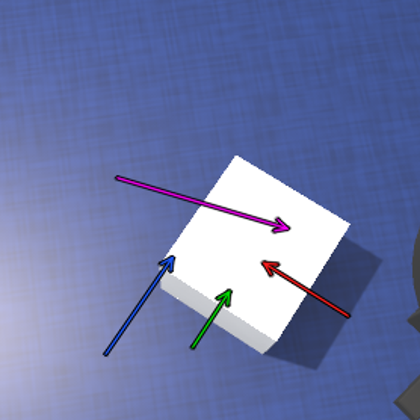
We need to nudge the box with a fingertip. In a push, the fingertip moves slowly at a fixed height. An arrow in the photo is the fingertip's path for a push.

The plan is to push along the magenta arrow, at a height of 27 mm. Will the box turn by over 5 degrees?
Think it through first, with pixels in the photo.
The push goes from (117, 177) to (287, 228).
In the photo, it goes mostly right.
The center of mass is at (249, 258).
The push's line passes above the center of mass.
Pushing right, above the center of mass, turns it clockwise.
Answer: Yes.
